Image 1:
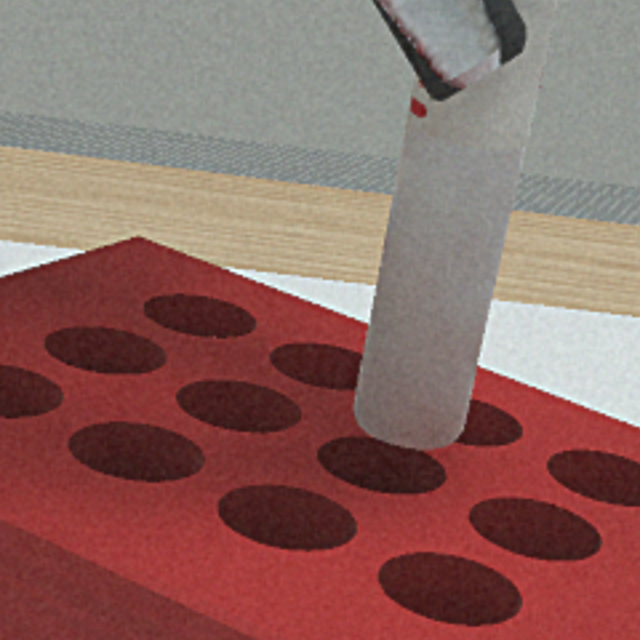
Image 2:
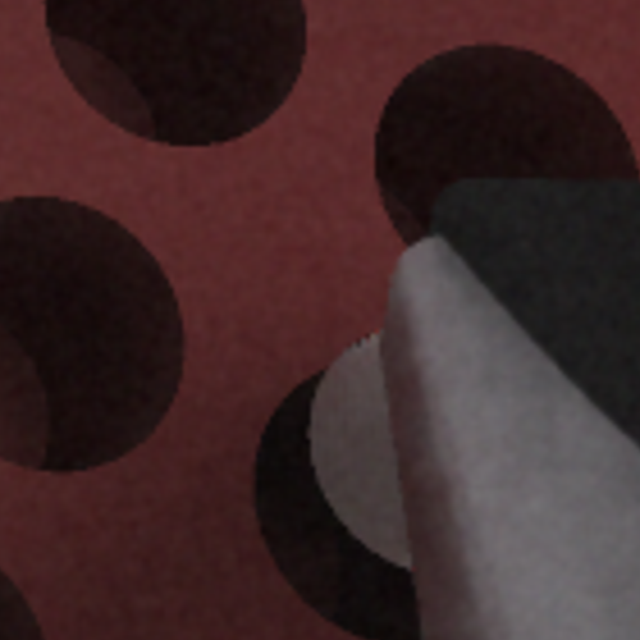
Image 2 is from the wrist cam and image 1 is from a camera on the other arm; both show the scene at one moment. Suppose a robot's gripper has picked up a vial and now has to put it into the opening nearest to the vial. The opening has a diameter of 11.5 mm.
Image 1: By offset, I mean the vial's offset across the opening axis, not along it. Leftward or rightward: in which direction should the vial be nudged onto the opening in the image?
Leftward
